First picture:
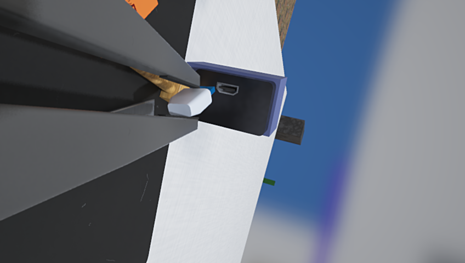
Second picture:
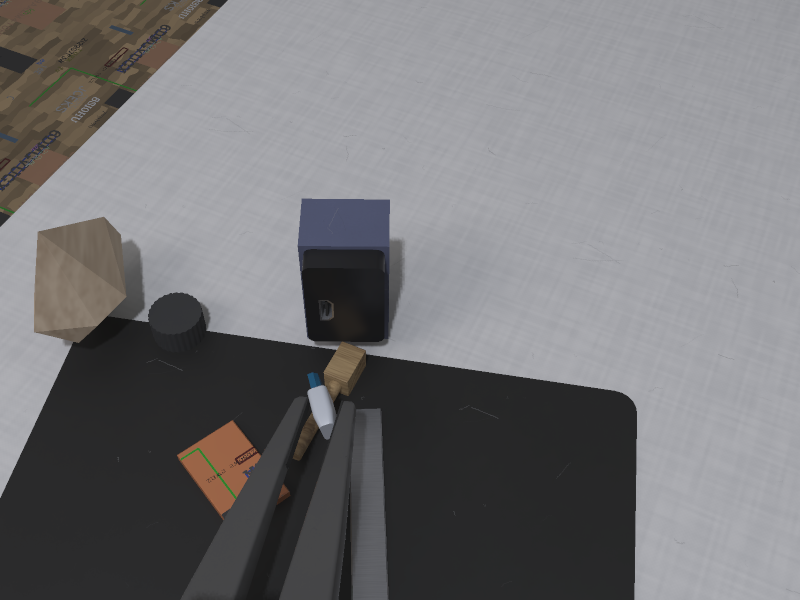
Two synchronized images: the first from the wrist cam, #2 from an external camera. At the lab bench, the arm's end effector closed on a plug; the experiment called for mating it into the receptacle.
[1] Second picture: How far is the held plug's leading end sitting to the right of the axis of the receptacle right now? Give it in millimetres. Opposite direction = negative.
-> -3.2
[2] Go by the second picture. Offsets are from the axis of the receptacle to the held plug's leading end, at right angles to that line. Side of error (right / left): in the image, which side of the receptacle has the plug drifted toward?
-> Left
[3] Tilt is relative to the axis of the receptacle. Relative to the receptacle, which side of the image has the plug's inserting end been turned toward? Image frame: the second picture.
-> Left
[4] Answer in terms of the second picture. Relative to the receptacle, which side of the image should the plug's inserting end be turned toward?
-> Right
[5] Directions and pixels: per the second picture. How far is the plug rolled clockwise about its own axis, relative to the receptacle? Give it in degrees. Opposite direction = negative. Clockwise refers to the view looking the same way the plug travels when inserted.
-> -11
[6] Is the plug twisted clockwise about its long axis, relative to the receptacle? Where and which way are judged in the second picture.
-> No
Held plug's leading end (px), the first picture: (204, 89)
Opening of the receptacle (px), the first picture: (227, 89)
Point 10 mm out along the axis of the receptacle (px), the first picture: (222, 90)
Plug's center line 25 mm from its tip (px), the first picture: (182, 107)
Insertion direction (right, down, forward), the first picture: [0.33, -0.22, 0.92]
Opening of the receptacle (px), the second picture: (326, 310)
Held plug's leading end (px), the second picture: (315, 379)
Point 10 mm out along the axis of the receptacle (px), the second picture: (325, 326)
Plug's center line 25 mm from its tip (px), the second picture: (327, 425)
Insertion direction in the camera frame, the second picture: [0.00, -0.79, 0.62]
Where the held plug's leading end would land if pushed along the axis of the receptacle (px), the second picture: (319, 310)
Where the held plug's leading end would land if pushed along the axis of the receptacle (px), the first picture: (228, 84)
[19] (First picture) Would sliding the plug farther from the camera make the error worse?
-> No
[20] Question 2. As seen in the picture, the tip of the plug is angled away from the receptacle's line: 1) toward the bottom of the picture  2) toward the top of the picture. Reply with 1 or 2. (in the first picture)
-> 2
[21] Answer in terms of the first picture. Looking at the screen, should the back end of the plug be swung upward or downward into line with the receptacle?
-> upward
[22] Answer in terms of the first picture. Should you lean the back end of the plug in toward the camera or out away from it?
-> toward
